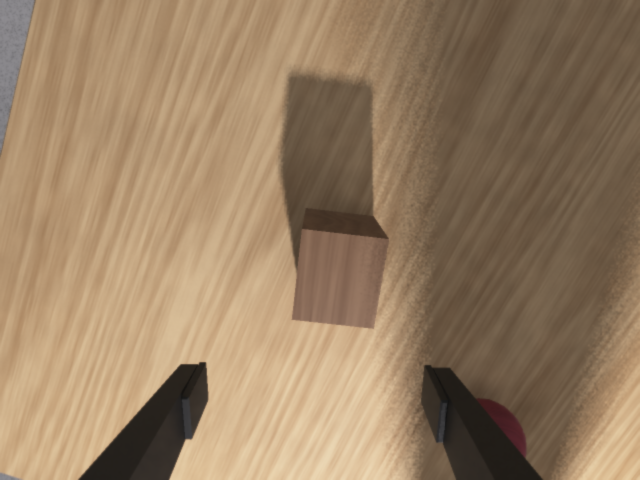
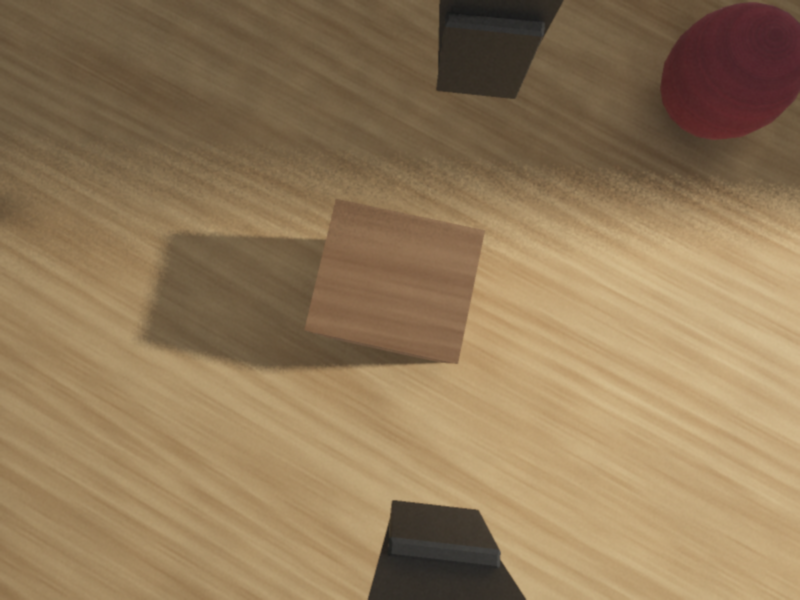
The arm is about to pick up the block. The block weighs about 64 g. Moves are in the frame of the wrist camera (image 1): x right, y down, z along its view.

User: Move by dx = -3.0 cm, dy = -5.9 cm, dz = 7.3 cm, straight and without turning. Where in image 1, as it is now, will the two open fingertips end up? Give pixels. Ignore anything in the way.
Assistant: (190, 216) and (329, 218)

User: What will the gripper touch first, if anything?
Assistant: The block

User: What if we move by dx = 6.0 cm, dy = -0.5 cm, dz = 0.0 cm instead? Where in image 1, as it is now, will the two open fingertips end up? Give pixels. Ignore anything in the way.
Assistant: (387, 365) and (601, 368)

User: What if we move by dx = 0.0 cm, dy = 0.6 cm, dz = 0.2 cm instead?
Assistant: (210, 394) and (420, 397)
